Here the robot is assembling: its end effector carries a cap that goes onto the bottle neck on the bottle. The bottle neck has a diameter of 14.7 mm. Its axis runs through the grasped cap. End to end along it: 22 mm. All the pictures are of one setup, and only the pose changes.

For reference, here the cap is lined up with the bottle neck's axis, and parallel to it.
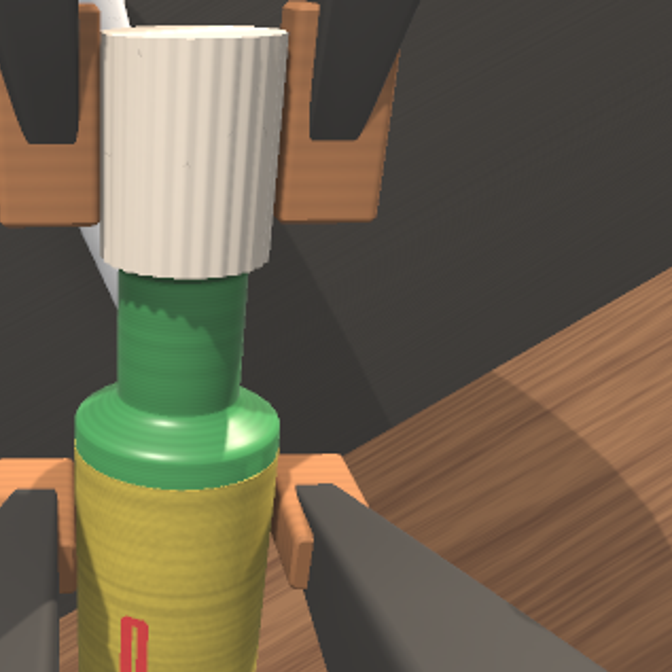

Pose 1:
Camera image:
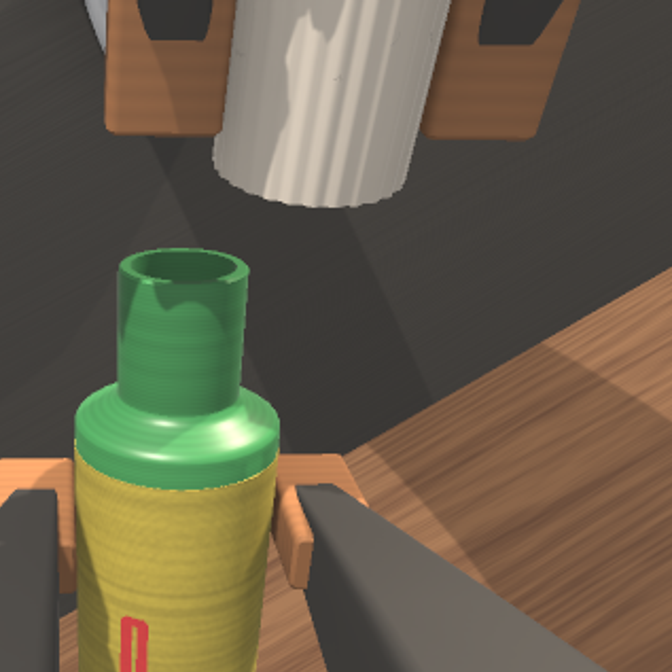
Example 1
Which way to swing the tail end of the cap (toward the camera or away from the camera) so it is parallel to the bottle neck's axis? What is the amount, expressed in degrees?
Away, 12 deg

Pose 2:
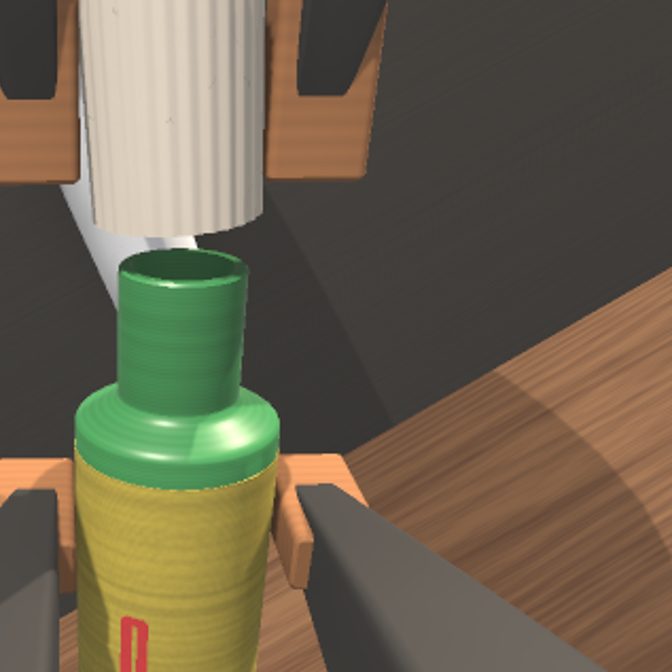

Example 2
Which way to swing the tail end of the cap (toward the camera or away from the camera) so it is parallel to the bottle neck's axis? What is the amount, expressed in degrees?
Away, 1 deg

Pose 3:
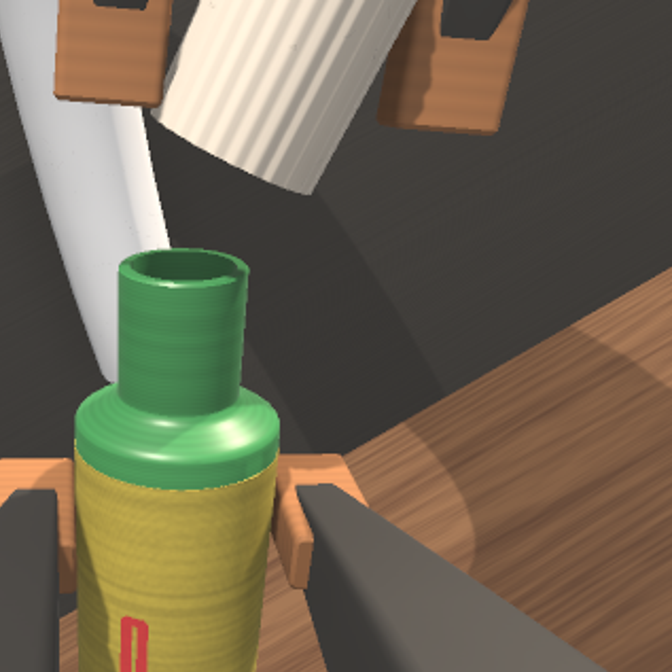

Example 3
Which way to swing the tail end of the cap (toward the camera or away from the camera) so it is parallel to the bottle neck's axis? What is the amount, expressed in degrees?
Toward, 3 deg

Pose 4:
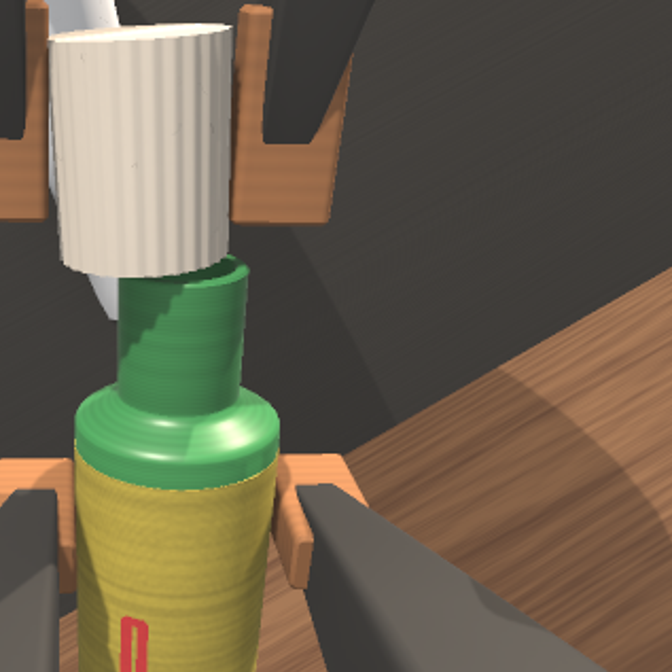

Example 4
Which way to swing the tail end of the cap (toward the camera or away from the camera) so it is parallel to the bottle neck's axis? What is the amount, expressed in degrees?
0 deg

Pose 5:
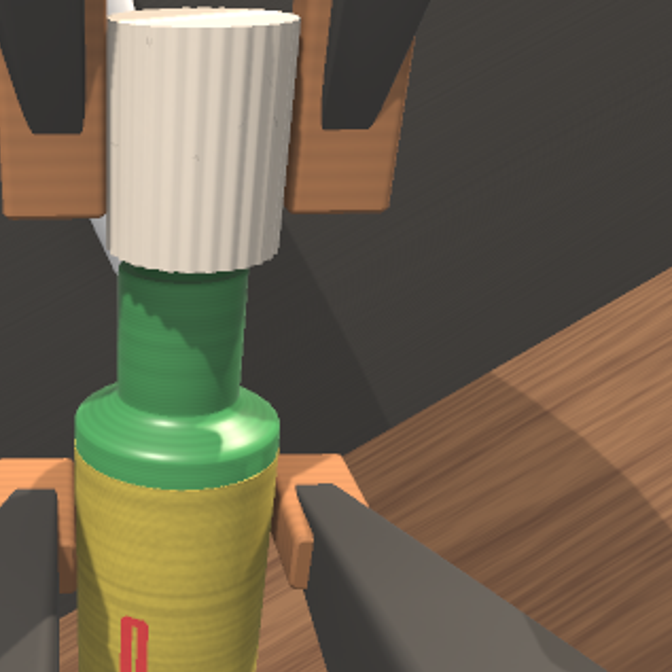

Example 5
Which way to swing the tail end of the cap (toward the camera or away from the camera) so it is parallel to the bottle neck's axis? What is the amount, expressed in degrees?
Away, 2 deg

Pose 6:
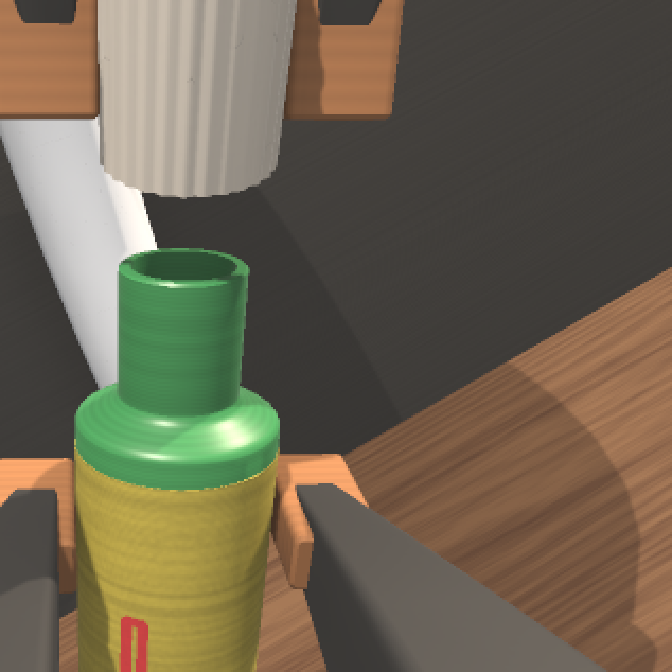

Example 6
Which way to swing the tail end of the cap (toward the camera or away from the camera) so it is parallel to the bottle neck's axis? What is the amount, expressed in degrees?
Away, 13 deg

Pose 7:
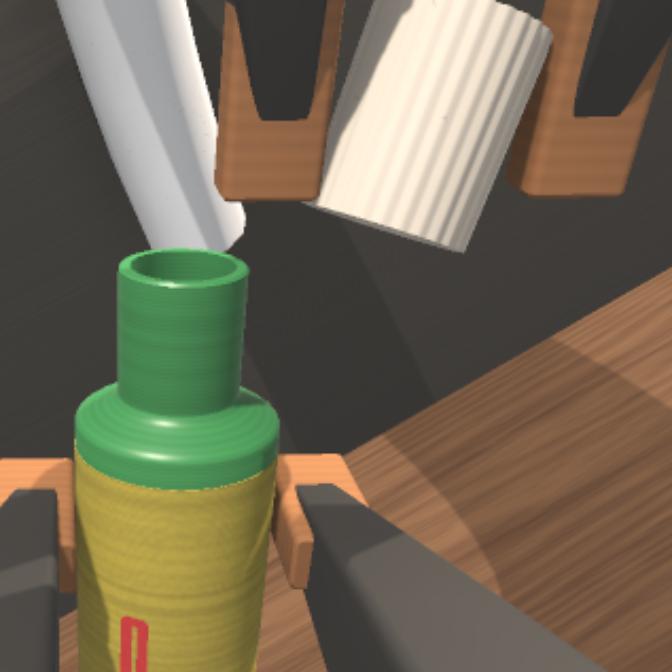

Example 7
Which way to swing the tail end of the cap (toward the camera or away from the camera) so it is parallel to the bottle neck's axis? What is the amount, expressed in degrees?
Toward, 14 deg
